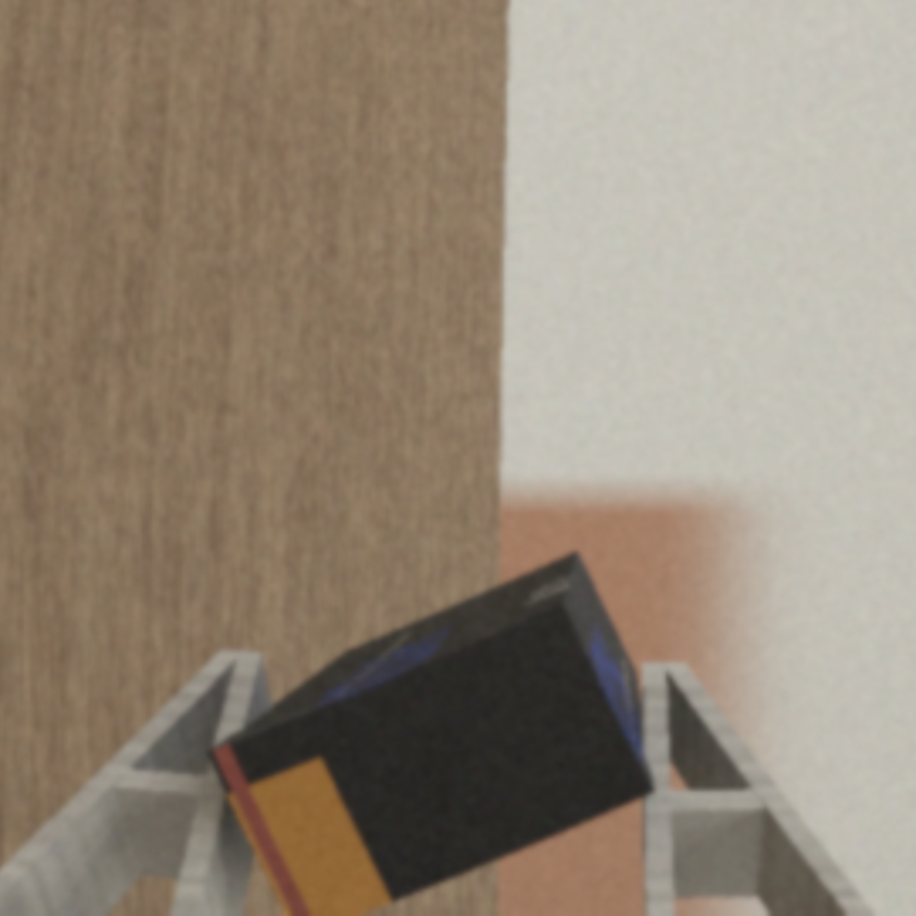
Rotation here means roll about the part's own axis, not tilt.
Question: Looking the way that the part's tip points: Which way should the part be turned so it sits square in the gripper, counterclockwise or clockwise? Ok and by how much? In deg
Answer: 25 deg clockwise

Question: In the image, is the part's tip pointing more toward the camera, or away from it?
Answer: Away

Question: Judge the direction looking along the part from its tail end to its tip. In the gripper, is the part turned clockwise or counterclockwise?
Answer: Counterclockwise
